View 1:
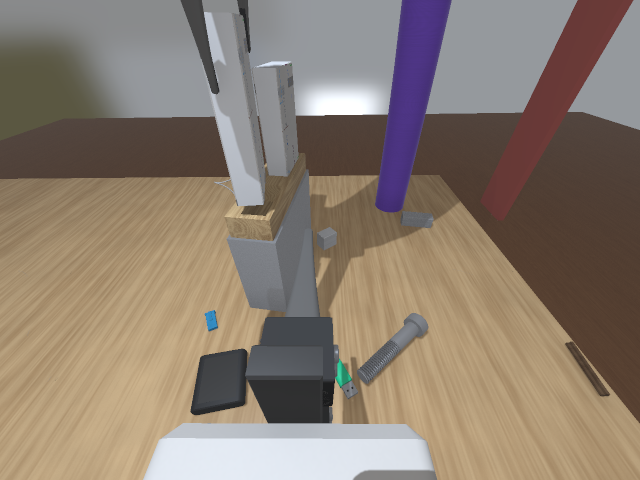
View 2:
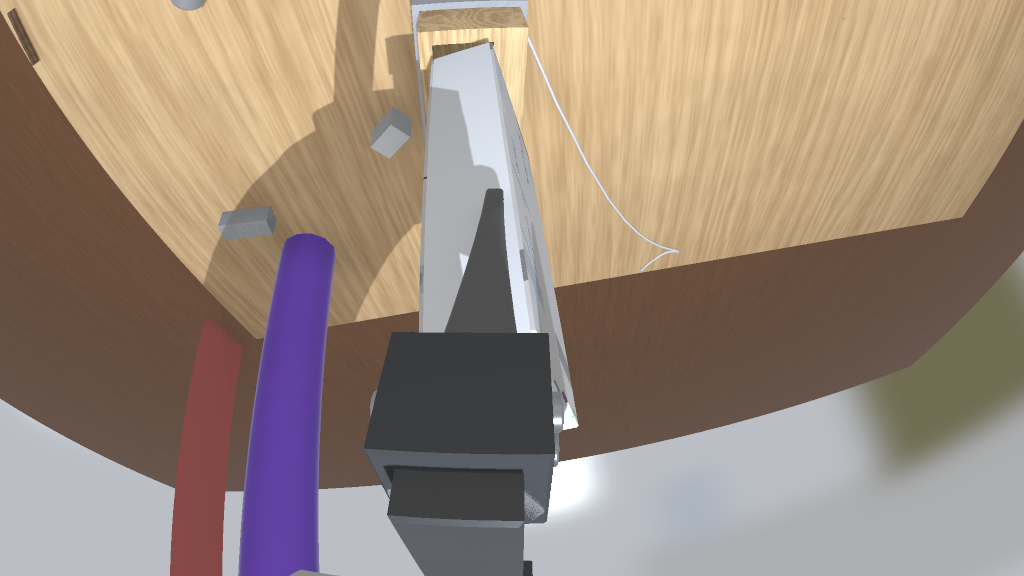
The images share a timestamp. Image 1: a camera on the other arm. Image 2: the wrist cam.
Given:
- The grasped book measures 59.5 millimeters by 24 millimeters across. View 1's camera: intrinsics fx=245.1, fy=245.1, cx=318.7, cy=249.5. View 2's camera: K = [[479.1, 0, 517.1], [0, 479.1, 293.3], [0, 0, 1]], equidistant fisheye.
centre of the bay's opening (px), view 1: [263, 198]
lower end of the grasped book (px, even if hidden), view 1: [252, 189]
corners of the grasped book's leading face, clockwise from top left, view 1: [243, 176], [265, 175], [263, 204], [237, 206]
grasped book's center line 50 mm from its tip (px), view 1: [243, 136]
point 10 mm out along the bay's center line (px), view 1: [261, 189]
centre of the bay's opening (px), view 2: [464, 104]
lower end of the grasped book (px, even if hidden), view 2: [484, 110]
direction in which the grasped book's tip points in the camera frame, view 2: [-0.10, -0.81, 0.58]
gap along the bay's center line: 12 mm
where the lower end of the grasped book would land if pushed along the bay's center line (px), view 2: [481, 96]
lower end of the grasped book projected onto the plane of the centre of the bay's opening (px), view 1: [255, 200]

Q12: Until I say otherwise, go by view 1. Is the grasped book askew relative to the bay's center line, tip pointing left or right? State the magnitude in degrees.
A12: left, 1°

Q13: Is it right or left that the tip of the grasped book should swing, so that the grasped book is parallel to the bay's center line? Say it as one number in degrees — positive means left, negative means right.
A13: -1

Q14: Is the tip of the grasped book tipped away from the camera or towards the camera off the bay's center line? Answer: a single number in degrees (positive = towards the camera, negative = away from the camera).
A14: -1

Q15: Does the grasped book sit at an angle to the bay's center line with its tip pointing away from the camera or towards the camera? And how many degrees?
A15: away, 1°

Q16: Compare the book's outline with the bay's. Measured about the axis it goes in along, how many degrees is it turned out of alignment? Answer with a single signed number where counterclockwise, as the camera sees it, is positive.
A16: +17 degrees

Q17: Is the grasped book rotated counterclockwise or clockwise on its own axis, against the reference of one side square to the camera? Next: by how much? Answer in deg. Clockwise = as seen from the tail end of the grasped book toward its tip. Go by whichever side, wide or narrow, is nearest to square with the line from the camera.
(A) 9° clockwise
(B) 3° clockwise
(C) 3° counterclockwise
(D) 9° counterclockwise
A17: A

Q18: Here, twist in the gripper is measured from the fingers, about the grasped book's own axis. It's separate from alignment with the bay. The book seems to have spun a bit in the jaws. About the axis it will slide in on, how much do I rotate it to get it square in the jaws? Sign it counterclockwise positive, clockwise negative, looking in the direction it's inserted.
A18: -16°
